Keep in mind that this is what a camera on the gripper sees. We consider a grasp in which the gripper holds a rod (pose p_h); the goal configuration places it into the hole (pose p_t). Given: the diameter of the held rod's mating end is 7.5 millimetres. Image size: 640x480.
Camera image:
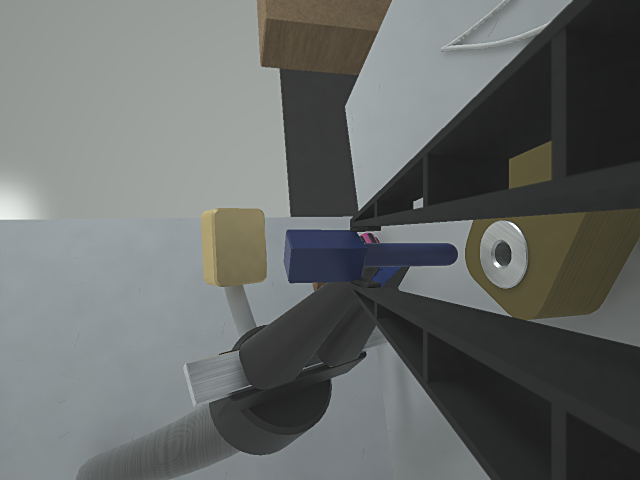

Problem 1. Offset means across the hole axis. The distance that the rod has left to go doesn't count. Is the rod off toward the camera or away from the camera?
away from the camera

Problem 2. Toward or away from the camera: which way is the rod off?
Away from the camera

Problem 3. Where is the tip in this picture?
(455,254)

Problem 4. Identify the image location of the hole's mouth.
(500,254)

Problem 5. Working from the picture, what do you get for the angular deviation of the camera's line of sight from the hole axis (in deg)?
50.9 deg

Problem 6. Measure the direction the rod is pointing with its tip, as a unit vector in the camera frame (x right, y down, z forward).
[0.97, 0.00, 0.24]

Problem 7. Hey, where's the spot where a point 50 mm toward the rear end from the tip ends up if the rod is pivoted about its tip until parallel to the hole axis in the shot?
(306,259)

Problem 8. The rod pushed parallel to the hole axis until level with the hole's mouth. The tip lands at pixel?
(494,252)

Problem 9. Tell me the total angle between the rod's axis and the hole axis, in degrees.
1.3 deg
